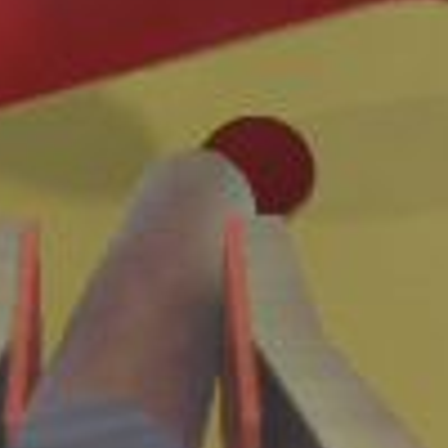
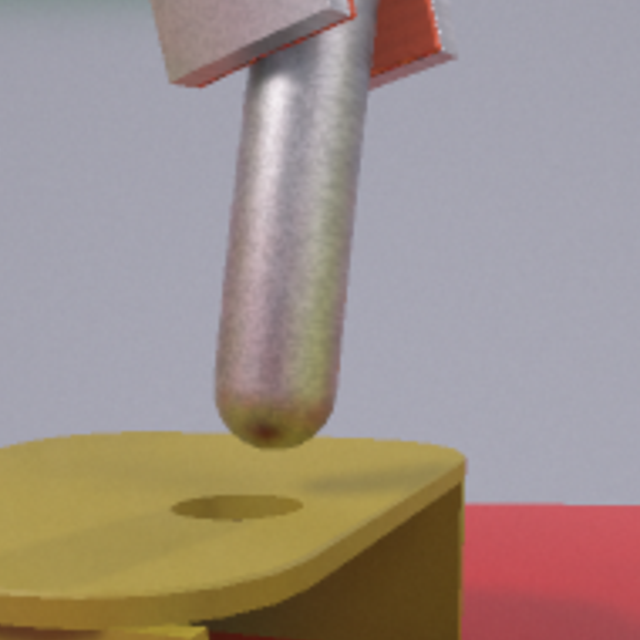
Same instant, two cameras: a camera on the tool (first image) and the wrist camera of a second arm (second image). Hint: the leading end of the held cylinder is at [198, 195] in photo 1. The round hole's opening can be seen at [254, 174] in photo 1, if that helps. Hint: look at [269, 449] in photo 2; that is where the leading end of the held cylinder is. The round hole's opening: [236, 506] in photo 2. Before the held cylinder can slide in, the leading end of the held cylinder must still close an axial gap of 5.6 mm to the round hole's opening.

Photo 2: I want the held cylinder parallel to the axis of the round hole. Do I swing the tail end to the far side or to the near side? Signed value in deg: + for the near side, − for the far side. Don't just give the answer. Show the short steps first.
If it were straight, the held cylinder would be seen about 82° from end-on
It's seen about 87° from end-on
Its tail end leans 87 - 82 = 5° to the far side, so its tip points to the near side
=> 5

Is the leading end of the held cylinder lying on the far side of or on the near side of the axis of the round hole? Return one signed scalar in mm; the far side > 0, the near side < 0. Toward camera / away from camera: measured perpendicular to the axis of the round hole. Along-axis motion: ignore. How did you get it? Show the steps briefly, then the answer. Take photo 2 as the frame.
Photo 2: tip at [269, 449], round hole at [236, 506]
Photo 1: tip at [198, 195], round hole at [254, 174]
Let g be the gap along the axis, d the offset away from photo 2's camera, and s the offset to the right in photo 2
s ≈ 3.9 mm
In photo 2 it looks 6.6 mm out along the axis: 0.98 g + 0.19 d = 6.6
In photo 1 it looks -7.2 mm across the axis (right is positive): -0.9 d - 0.43 s = -7.2
Solving: g = 5.5 mm, d = 6.1 mm
=> 6.1

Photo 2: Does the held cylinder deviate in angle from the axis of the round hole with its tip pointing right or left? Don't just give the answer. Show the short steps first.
Tip at [269, 449]
30 mm back along its center line: [294, 196]
If it were straight, that would be at [268, 192]
The difference has a component of 26.5 px right
At about 8.63 px/mm, that's 26.5 / 8.63 = 3.1 mm
Its tail end leans asin(3.1 / 30) = 6° that way, so its tip points left
=> left

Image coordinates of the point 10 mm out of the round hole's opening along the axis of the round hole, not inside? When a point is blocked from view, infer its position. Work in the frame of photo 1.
[260, 198]

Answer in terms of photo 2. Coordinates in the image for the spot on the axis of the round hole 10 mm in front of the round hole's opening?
[235, 417]

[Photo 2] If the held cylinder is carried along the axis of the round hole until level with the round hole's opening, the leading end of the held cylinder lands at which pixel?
[270, 495]

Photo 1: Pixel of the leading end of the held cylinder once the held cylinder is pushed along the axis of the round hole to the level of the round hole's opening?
[196, 182]

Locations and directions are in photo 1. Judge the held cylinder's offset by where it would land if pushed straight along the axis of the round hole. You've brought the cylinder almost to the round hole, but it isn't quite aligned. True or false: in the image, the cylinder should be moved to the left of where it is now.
False

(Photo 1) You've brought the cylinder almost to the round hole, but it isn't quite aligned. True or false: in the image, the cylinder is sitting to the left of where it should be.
True
